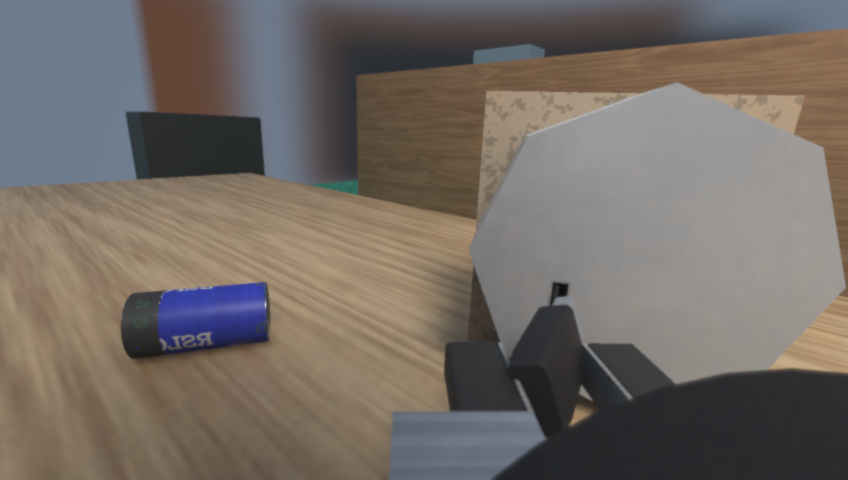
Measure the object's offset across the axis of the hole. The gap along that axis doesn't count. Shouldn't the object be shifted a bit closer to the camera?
No
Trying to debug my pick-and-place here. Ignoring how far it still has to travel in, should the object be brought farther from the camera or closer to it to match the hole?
Farther
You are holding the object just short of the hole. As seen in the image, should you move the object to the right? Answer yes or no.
No
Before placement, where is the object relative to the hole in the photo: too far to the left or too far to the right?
It's too far to the right.
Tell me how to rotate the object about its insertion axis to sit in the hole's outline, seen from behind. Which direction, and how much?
Clockwise, 21 degrees
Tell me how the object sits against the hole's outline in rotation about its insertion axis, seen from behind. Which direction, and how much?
Counterclockwise, 21 degrees
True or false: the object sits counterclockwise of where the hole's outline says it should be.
True.
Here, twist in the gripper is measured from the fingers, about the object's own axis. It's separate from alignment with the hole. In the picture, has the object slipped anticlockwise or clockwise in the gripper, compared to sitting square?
anticlockwise
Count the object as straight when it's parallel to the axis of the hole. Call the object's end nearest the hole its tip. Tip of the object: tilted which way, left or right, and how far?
15° to the right
